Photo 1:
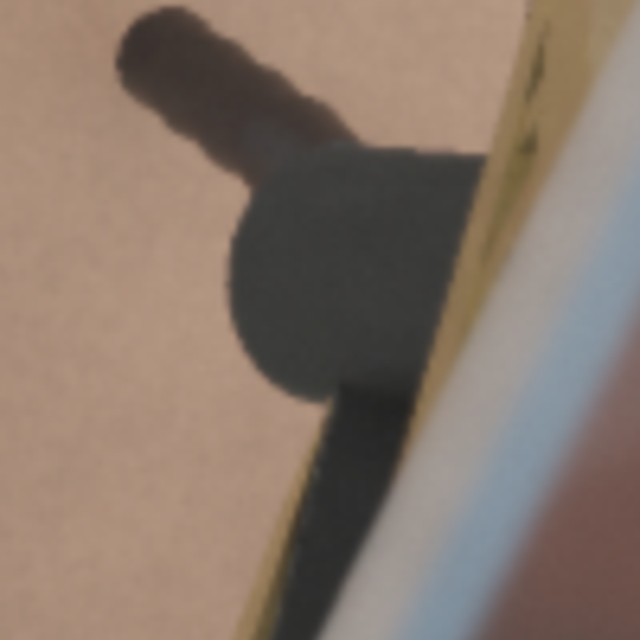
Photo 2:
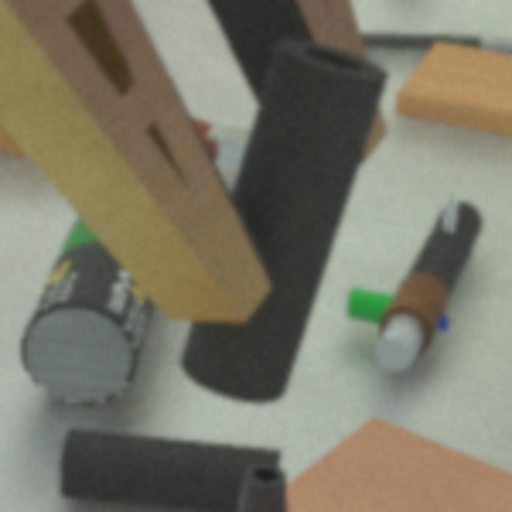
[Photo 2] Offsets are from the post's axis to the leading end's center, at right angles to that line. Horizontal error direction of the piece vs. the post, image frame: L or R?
L
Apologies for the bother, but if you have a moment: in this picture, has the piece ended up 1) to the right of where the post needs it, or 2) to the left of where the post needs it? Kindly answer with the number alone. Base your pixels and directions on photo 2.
2
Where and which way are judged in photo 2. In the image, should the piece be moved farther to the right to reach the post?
Yes
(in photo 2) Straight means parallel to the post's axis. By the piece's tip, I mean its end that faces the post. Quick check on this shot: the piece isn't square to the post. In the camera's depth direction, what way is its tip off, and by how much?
Toward the camera, 8°
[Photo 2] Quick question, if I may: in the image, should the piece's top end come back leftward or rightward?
It should come back 13° leftward.
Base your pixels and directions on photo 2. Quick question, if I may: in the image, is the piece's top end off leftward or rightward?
It is off 13° rightward.
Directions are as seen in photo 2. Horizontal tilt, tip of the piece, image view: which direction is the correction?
Right
